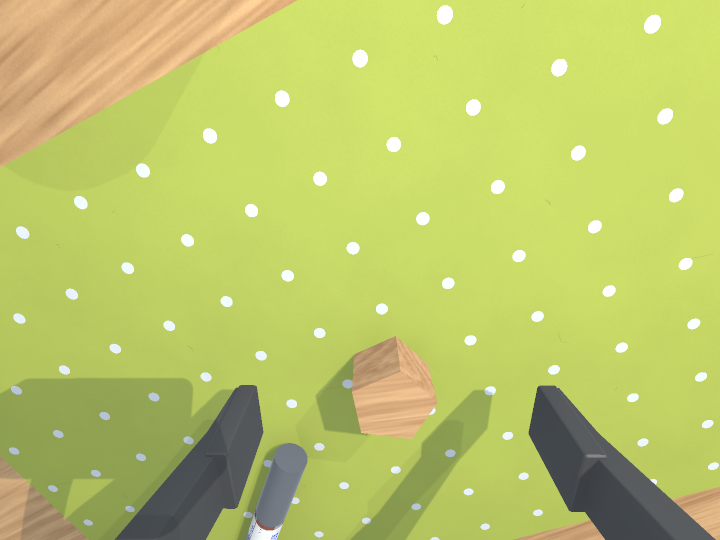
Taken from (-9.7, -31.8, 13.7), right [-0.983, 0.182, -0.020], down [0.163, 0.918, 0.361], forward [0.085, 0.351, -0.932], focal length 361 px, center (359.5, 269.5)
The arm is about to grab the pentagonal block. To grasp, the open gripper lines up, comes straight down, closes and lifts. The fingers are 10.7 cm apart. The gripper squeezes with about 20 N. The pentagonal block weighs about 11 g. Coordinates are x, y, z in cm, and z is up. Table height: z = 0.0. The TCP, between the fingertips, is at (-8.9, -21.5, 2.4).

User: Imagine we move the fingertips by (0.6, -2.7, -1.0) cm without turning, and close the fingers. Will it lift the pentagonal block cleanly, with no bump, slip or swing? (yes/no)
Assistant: no

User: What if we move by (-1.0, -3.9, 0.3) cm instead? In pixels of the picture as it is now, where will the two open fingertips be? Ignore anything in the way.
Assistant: (254, 325) and (565, 324)

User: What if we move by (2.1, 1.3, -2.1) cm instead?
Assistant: (237, 405) and (466, 406)
